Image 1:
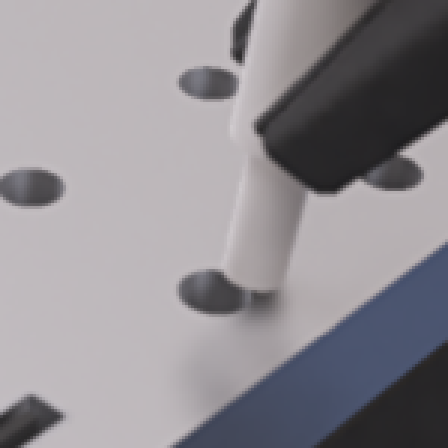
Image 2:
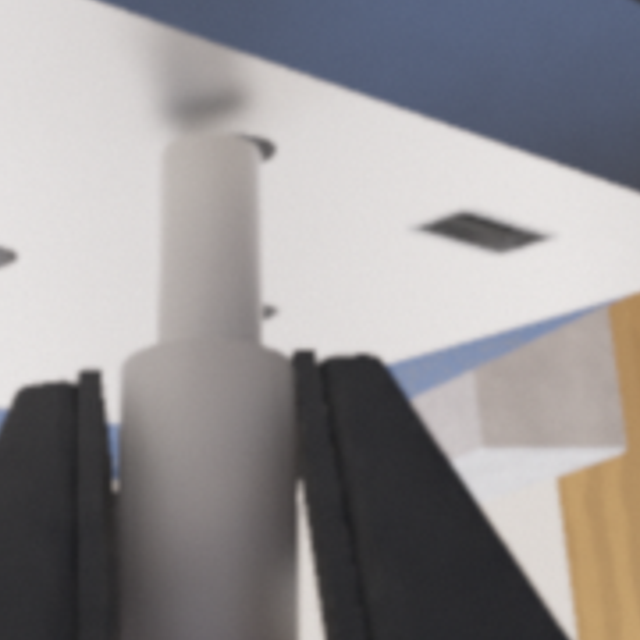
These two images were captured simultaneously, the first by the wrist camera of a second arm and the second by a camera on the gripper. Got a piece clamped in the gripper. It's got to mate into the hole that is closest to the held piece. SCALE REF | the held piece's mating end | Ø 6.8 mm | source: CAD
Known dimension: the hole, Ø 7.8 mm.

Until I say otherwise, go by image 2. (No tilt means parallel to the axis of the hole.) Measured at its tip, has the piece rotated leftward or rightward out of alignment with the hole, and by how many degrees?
Rightward, 5°
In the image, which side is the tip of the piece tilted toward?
Right
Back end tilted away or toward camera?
toward
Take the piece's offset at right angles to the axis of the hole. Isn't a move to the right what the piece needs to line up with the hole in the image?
Yes
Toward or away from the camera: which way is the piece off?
Toward the camera
